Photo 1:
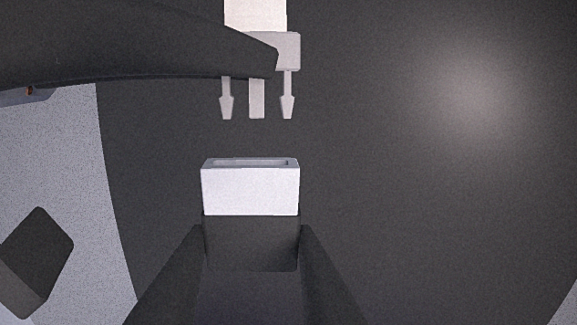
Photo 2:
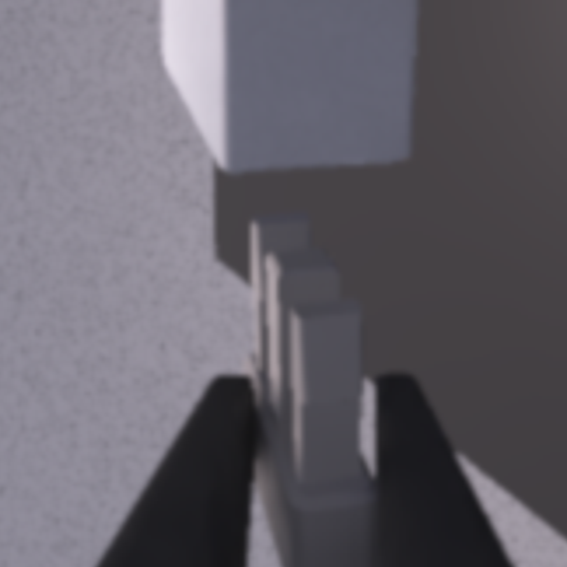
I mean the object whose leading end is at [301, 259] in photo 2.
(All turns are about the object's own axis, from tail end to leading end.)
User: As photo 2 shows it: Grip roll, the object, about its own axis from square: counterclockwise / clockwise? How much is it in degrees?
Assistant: 15° counterclockwise

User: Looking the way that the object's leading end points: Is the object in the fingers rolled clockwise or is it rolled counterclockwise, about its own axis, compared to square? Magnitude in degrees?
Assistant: 15° clockwise
